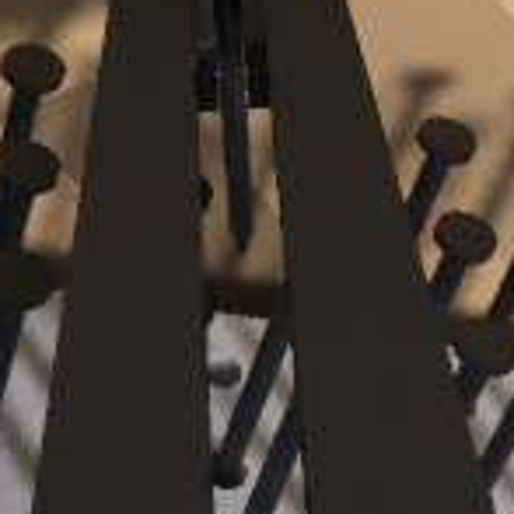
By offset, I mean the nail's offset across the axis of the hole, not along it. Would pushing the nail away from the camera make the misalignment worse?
Yes

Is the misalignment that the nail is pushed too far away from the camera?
Yes

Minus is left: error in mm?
-1.7 mm

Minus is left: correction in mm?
1.7 mm

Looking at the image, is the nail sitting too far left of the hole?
Yes

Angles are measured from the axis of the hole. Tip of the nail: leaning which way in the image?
Right
